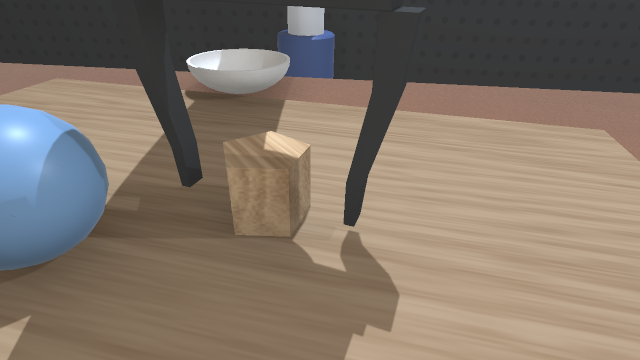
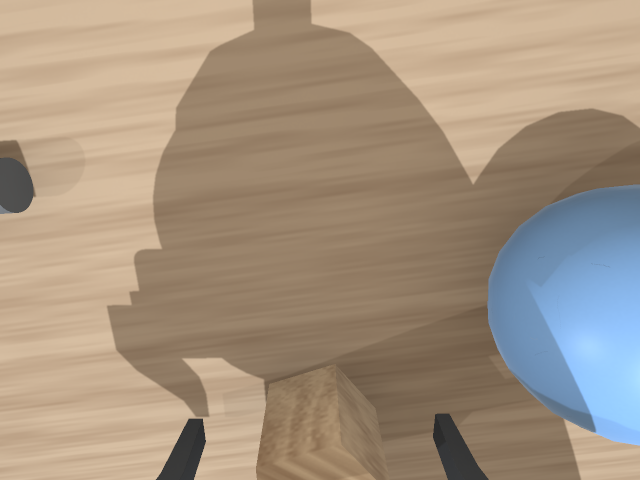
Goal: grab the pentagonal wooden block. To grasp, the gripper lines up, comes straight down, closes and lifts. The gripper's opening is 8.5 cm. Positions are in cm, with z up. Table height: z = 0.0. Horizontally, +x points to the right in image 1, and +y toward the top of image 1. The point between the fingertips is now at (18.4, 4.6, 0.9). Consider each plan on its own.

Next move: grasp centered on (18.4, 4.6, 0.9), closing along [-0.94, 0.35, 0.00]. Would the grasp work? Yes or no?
Yes

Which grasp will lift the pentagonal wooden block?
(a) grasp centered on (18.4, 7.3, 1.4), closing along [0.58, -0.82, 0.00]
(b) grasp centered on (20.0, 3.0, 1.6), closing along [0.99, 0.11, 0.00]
(b)

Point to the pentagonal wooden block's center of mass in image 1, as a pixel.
(266, 183)

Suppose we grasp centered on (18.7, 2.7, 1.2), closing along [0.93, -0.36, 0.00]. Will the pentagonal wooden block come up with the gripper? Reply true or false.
false

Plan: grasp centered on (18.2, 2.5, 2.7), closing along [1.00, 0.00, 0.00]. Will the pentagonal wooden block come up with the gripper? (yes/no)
yes

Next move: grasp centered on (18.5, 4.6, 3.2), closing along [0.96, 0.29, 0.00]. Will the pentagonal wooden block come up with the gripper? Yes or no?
Yes

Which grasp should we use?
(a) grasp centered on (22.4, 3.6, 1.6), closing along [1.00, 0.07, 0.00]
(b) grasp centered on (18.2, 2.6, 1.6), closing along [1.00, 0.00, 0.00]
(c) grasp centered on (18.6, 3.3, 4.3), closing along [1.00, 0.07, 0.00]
(b)

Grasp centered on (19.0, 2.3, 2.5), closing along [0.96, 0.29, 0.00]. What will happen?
It slips out as the fingers close.

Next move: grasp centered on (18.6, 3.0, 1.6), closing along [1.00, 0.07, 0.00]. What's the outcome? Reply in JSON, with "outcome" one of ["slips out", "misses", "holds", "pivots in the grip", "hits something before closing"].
{"outcome": "holds"}

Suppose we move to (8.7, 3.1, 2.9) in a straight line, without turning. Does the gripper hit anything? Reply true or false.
true
